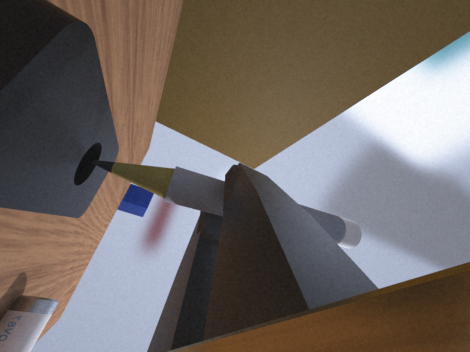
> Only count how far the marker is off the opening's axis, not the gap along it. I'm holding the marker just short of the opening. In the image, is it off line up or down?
up

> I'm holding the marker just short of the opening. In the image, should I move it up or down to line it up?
down

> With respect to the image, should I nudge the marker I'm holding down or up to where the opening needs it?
down

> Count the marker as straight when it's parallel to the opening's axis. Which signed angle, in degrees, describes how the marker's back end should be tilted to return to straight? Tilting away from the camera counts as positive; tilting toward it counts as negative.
+6°

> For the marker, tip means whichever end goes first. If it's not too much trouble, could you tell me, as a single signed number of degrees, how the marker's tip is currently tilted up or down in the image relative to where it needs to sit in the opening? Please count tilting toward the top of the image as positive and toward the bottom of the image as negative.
-5°

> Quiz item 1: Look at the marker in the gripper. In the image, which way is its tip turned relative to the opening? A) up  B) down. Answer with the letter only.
B

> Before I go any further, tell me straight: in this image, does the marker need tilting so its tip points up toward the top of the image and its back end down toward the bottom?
Yes
